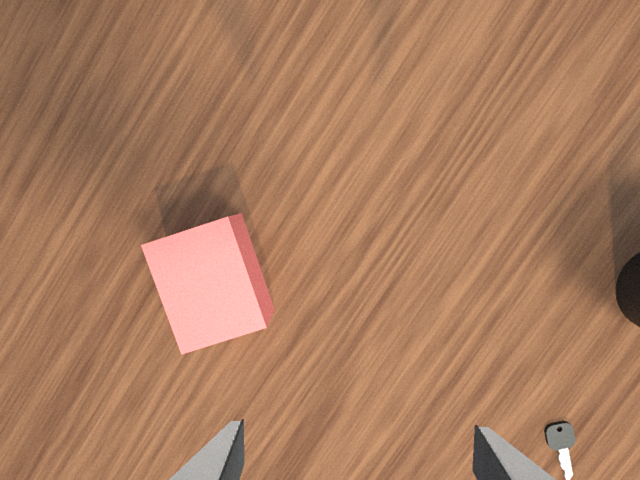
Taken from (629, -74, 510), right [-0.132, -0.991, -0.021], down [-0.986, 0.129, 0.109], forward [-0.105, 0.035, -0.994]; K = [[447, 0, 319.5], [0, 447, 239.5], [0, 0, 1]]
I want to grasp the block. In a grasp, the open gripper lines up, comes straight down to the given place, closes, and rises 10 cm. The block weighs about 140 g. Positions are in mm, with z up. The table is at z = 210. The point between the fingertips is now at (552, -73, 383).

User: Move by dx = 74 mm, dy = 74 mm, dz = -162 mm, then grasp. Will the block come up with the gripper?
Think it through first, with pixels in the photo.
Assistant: Open fingertips: (162, 209) and (268, 211)
Their height above the table: 11 mm
Way in: clear.
The fingers overlap it by 30 mm from their tips.
They meet a corner or a slope.
That's too steep for friction to hold.
Answer: No.

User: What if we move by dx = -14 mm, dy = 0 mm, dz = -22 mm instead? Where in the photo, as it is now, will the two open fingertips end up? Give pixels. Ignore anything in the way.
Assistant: (262, 444) and (457, 449)

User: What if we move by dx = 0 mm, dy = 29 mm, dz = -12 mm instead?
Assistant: (164, 431) and (372, 436)

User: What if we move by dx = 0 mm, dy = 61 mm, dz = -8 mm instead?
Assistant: (65, 449) and (276, 454)
